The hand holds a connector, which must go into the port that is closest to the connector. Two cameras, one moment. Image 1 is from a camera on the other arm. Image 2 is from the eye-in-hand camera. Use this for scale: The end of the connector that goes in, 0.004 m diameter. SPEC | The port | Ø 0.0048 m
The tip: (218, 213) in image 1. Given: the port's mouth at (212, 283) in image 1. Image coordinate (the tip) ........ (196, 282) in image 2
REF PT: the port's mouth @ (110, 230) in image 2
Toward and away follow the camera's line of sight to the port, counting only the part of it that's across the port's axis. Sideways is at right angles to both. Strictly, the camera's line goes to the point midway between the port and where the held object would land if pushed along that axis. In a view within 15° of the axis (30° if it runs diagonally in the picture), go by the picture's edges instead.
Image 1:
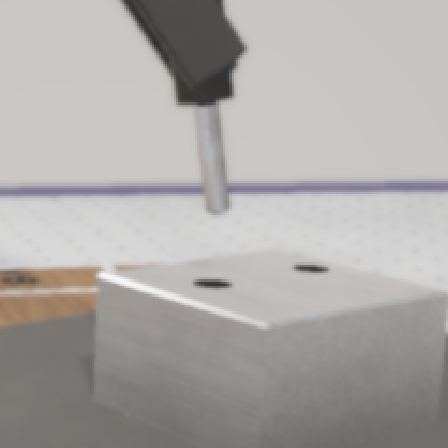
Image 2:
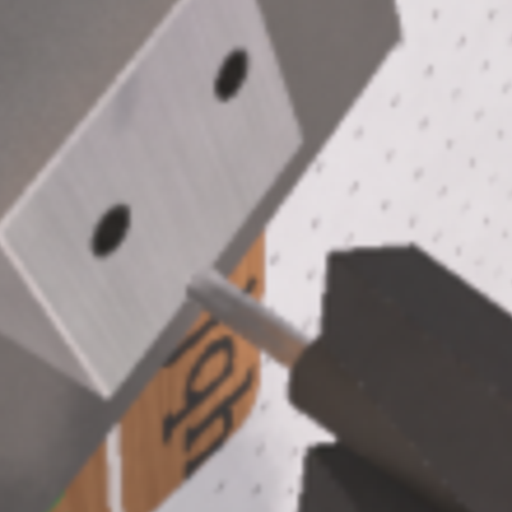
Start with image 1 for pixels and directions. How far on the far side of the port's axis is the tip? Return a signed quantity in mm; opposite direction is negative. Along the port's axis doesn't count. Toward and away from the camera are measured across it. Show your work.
Image 1: tip at (218, 213), port at (212, 283)
Image 2: tip at (196, 282), port at (110, 230)
Let g be the gap along the axis, d the offset away from image 1's camera, and s the offset to the right in image 1
s ≈ 0.3 mm
In image 1 it looks 11.3 mm out along the axis: 0.97 g + 0.22 d = 11.3
In image 2 it looks 0.4 mm across the axis (down is positive): -0.88 d - 0.48 s = 0.4
Solving: g = 11.8 mm, d = -0.6 mm
Answer: -0.6
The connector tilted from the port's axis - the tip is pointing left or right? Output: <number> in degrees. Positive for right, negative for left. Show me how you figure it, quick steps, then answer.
Tip at (218, 213)
10 mm back along its center line: (211, 151)
If it were straight, that would be at (221, 151)
The difference has a component of 10.7 px left
At about 6.38 px/mm, that's 10.7 / 6.38 = 1.7 mm
Its tail end leans asin(1.7 / 10) = 10° that way, so its tip points right
Answer: 10
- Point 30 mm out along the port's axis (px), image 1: (222, 97)
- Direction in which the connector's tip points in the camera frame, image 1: [0.14, 0.96, 0.24]
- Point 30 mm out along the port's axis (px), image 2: (340, 356)
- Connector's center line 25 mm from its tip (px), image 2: (372, 403)
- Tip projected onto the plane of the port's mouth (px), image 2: (111, 235)
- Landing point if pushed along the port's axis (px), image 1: (214, 284)
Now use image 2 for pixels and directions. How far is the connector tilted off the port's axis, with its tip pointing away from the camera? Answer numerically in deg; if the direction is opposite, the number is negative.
8
